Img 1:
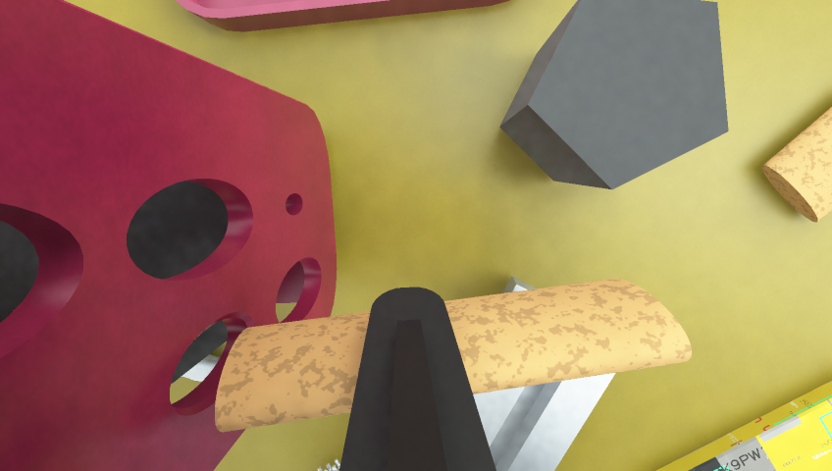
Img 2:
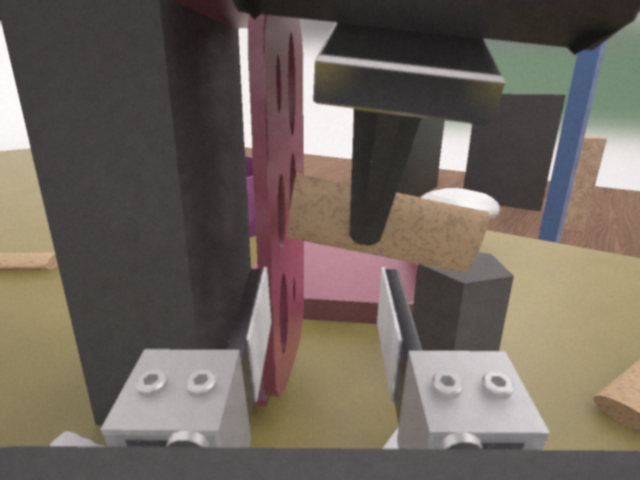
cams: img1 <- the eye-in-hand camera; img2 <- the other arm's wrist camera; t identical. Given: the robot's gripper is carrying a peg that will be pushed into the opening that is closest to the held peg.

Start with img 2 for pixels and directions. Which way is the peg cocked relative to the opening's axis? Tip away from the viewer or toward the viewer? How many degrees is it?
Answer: toward, 6°

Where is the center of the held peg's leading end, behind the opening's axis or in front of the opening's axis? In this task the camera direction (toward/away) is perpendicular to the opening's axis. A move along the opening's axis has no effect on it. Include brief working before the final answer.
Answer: Img 2: tip at (291, 206), opening at (281, 211)
Img 1: tip at (239, 373), opening at (220, 357)
Let g be the gap along the axis, d the offset away from img 2's camera, and s the offset downward in img 2
s ≈ -1.7 mm
In img 2 it looks 3.3 mm out along the axis: 0.98 g + 0.22 d = 3.3
In img 1 it looks 2.2 mm across the axis (down is positive): -0.99 d - 0.11 s = 2.2
Solving: g = 3.8 mm, d = -2.0 mm
Final answer: in front

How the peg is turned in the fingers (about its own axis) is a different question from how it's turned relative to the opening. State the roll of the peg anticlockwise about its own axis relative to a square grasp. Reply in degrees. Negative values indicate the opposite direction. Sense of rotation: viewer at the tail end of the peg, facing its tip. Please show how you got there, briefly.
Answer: Across its tip, its midline runs from (287, 236) to (296, 174)
Square in the fingers, that would run from (288, 232) to (295, 178)
So it's rolled about 13° clockwise
Final answer: -13

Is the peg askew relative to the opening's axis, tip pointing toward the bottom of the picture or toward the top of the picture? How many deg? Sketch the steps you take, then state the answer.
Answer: Tip at (291, 206)
50 mm back along its center line: (439, 236)
If it were straight, that would be at (446, 214)
The difference has a component of 22.4 px toward the bottom of the picture
At about 3.09 px/mm, that's 22.4 / 3.09 = 7.2 mm
Its tail end leans asin(7.2 / 50) = 8° that way, so its tip points toward the top of the picture
Final answer: up, 8°

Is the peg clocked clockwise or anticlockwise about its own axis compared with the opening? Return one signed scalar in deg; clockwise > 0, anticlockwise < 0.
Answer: -8
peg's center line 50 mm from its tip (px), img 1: (567, 326)
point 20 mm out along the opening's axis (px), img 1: (350, 355)
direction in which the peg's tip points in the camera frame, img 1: [-0.99, 0.12, -0.08]
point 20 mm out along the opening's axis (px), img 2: (340, 214)
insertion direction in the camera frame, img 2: [-0.99, -0.06, 0.12]
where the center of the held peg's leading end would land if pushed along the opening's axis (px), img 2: (280, 206)
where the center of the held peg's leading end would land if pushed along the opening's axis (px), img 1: (213, 373)

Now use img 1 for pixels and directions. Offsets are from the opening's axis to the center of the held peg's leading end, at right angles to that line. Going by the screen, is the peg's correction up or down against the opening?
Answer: The correction is up on the screen.

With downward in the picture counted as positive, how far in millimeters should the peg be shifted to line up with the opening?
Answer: -2.3 mm
